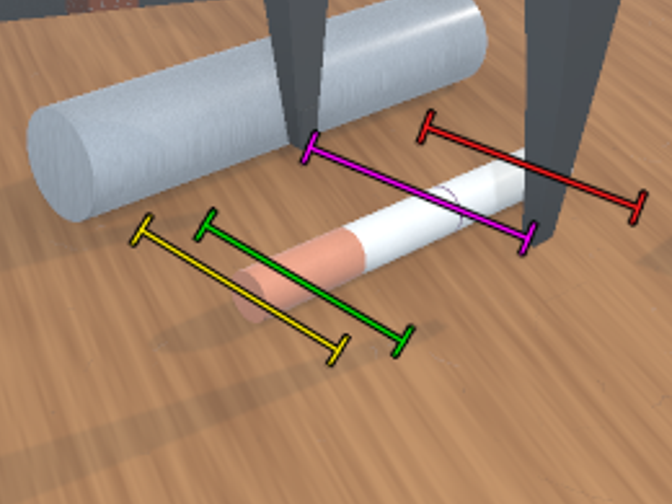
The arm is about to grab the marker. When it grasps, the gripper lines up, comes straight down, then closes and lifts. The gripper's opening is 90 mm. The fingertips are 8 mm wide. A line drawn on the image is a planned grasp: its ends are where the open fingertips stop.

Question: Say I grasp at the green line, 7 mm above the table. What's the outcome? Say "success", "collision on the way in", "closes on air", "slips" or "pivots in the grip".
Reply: success
